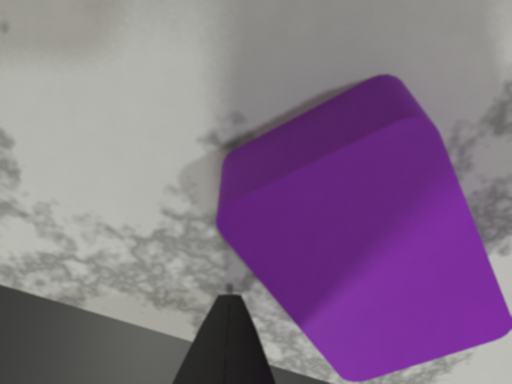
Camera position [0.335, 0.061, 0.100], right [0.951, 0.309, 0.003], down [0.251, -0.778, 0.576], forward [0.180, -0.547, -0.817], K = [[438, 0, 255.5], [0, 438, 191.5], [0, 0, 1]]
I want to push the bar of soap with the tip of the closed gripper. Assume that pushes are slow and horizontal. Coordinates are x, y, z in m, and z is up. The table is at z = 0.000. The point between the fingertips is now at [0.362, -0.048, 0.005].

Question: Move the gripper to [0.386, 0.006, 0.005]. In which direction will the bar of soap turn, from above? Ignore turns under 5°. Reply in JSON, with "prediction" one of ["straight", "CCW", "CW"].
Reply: {"prediction": "CW"}
